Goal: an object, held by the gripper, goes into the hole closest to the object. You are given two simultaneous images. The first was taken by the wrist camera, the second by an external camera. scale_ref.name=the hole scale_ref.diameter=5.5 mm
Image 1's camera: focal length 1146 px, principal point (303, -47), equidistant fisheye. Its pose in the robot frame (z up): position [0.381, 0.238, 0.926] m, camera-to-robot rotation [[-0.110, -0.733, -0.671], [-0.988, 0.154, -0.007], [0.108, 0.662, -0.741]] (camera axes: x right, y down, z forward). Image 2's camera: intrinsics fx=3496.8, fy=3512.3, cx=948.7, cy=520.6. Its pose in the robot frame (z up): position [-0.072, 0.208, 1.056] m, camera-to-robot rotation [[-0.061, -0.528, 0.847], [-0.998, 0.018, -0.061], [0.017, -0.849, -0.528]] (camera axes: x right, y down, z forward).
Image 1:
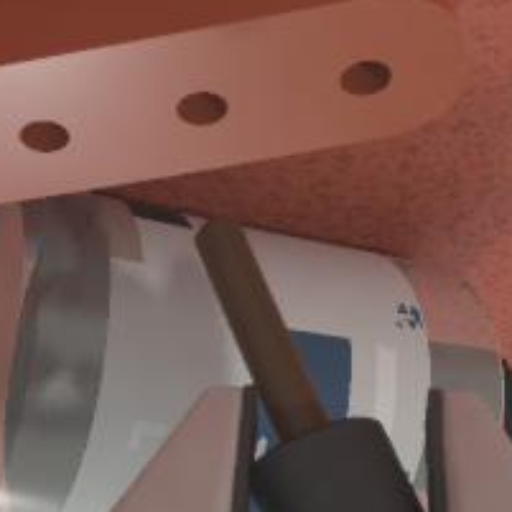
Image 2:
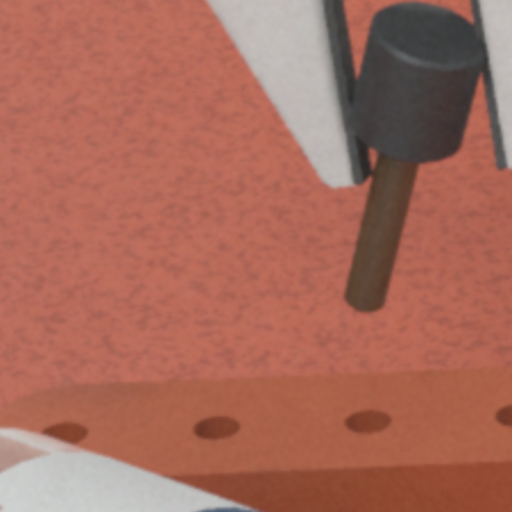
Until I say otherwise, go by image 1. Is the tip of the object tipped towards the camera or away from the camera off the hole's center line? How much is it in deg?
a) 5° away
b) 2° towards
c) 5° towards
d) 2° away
c

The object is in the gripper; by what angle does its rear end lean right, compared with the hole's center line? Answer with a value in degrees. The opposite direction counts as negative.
+16
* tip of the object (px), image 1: (214, 226)
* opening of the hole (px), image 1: (202, 109)
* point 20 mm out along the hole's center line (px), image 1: (213, 267)
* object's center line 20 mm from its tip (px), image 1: (292, 404)
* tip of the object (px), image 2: (362, 304)
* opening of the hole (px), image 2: (368, 421)
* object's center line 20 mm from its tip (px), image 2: (397, 164)
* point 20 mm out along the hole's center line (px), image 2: (355, 271)
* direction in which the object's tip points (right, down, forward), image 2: [-0.29, 0.75, 0.59]
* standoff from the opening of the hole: 15.5 mm
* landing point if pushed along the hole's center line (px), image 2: (372, 420)
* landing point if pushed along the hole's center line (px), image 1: (205, 106)
